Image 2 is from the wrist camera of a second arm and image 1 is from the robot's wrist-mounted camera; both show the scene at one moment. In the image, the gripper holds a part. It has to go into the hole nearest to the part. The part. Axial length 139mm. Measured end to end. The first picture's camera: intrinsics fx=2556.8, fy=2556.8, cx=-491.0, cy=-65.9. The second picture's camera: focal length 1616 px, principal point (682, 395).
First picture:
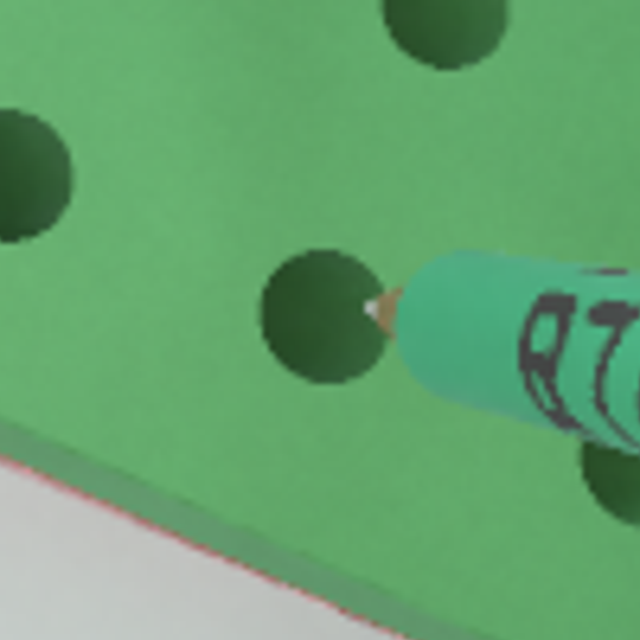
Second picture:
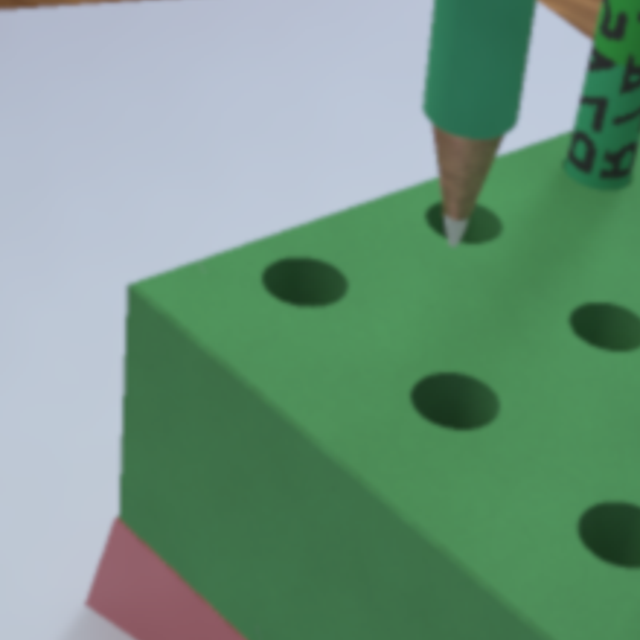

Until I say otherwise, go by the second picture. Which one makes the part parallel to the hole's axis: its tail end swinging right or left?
Right
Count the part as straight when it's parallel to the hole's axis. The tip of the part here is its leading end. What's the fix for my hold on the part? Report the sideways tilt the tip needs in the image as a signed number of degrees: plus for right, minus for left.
-2°
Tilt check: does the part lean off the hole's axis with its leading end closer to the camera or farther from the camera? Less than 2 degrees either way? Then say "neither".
Farther
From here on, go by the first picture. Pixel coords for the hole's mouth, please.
(325, 316)
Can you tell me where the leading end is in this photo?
(373, 307)
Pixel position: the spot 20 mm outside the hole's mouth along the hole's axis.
(426, 311)
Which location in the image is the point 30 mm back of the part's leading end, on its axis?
(561, 345)
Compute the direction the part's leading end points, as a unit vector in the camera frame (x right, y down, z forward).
[-0.02, 0.07, 1.00]
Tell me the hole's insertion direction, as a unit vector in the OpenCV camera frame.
[-0.03, 0.16, 0.99]
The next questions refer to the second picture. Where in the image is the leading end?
(453, 243)
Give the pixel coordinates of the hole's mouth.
(455, 400)
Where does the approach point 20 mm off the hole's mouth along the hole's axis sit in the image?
(484, 257)
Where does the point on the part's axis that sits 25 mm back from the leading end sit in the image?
(480, 41)
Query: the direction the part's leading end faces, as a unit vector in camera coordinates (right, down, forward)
[-0.20, 0.72, 0.67]
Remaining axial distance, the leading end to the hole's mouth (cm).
2.00 cm
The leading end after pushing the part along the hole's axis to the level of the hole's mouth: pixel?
(426, 387)
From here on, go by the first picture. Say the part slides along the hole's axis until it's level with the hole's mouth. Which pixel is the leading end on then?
(277, 312)
